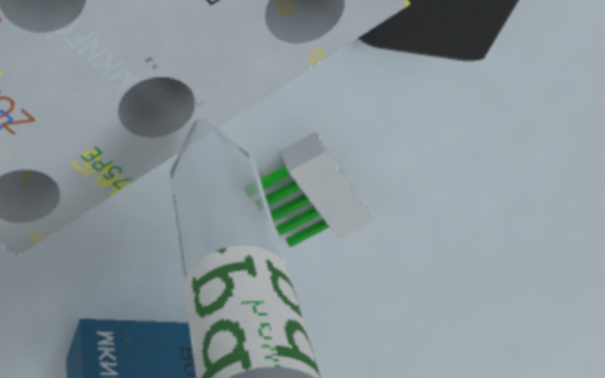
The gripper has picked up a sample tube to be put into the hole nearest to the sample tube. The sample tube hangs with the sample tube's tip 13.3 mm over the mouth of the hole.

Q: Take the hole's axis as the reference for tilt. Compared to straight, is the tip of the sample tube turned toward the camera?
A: No

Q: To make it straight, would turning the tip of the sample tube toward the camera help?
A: Yes

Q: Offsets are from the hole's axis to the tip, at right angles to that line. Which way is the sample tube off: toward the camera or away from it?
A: Toward the camera, 4.0 mm.

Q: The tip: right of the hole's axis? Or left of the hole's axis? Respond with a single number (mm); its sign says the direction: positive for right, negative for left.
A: 8.0

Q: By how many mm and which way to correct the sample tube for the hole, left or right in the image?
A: 8.0 mm left
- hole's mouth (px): [156, 108]
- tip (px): [201, 126]
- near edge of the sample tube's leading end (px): [199, 118]
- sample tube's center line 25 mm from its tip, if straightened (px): [234, 226]
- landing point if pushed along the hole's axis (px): [188, 84]
